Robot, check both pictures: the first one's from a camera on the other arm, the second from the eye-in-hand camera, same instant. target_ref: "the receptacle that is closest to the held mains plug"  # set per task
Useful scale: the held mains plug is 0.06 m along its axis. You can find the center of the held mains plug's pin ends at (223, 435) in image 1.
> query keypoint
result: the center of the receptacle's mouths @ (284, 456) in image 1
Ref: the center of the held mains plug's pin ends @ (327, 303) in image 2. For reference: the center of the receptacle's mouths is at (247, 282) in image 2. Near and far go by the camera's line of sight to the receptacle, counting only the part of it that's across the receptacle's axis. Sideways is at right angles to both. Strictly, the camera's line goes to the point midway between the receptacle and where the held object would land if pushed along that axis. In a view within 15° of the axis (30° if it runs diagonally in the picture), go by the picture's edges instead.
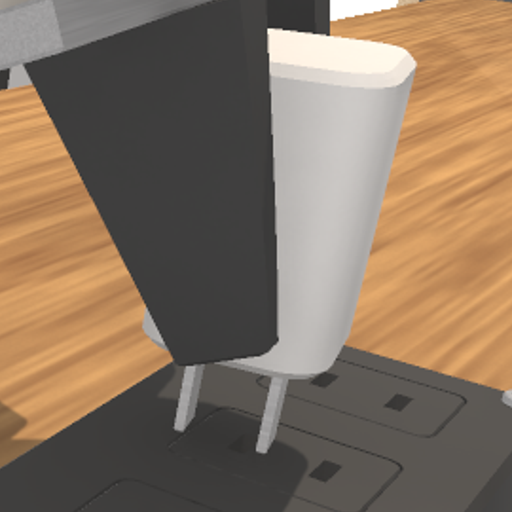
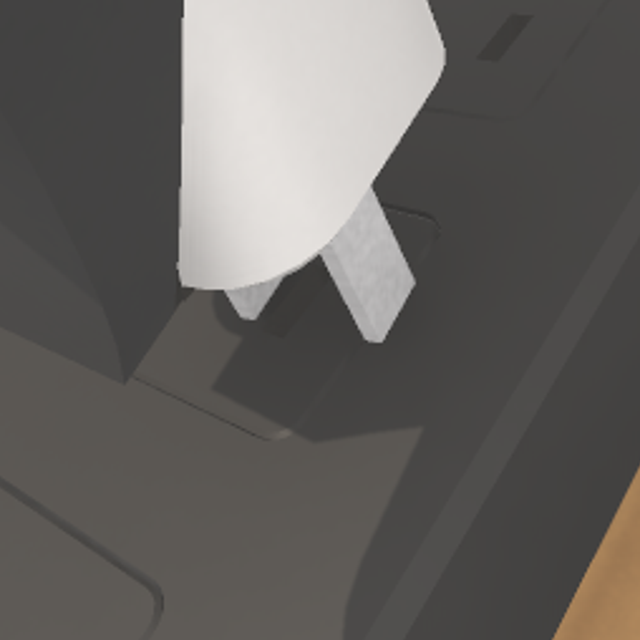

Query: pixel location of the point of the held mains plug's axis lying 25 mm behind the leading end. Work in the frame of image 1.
(255, 286)
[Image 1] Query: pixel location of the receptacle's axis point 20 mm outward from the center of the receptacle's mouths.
(315, 336)
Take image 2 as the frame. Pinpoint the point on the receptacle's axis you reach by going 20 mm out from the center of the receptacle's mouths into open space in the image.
(138, 115)
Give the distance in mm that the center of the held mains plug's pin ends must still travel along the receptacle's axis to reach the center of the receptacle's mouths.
0 mm
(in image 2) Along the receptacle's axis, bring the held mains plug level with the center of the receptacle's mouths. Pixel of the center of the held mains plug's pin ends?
(329, 306)
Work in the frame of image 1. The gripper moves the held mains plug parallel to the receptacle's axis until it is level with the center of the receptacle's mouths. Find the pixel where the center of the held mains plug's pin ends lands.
(223, 437)
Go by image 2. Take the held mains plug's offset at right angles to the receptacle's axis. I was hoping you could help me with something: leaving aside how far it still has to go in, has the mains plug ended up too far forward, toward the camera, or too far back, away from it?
forward
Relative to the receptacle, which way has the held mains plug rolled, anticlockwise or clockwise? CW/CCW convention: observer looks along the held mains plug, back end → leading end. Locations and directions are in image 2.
Anticlockwise
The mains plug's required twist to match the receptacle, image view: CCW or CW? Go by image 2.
CW
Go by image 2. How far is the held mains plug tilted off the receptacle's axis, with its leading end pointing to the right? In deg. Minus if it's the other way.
-2
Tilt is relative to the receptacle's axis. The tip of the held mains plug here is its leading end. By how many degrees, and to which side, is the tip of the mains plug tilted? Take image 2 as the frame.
2° to the left
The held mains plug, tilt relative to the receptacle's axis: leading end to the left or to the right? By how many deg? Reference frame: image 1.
1° right
